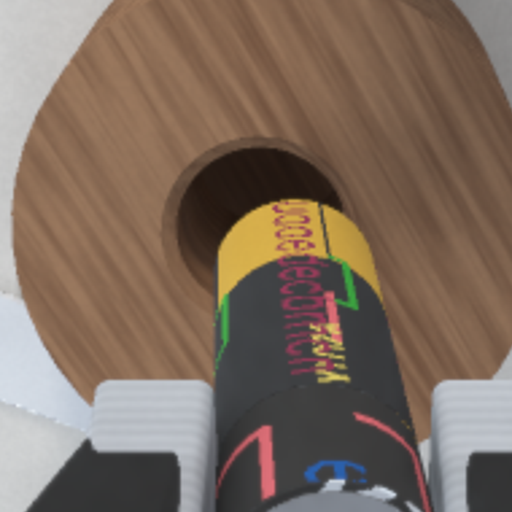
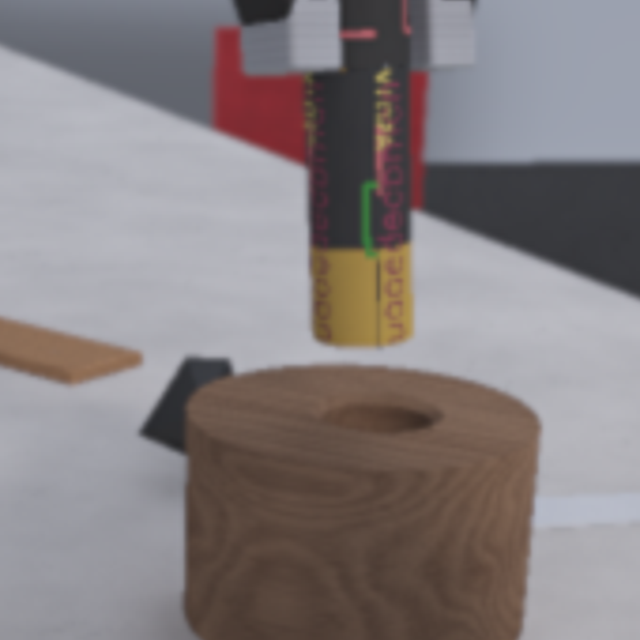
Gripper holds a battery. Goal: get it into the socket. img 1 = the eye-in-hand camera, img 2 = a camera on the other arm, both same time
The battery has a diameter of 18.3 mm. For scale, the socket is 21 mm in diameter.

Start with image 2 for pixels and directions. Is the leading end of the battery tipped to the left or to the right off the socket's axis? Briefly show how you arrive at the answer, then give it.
Leading end at [362, 337]
50 mm back along its center line: [355, 50]
If it were straight, that would be at [378, 50]
The difference has a component of 22.3 px to the left
At about 5.91 px/mm, that's 22.3 / 5.91 = 3.8 mm
Its tail end leans asin(3.8 / 50) = 4° that way, so its leading end points to the right
=> Right
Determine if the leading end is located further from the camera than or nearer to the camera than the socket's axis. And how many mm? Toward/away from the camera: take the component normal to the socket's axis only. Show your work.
Image 2: leading end at [362, 337], socket at [377, 411]
Image 1: leading end at [294, 275], socket at [260, 235]
Let g be the gap along the axis, d the offset away from image 2's camera, and s the offset to the right in image 2
s ≈ -3.4 mm
In image 2 it looks 13.2 mm out along the axis: 0.96 g + 0.29 d = 13.2
In image 1 it looks 4.0 mm out along the axis: 0.31 g + 0.81 d - 0.49 s = 4.0
Solving: g = 14.6 mm, d = -2.7 mm
=> Nearer, 2.7 mm
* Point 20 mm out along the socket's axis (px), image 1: [254, 291]
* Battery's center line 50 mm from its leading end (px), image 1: [320, 490]
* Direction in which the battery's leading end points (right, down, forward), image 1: [-0.06, -0.49, 0.87]
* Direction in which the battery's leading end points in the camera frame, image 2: [0.02, 0.95, 0.32]
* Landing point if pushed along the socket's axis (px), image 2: [358, 415]
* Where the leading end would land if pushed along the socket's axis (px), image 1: [296, 235]
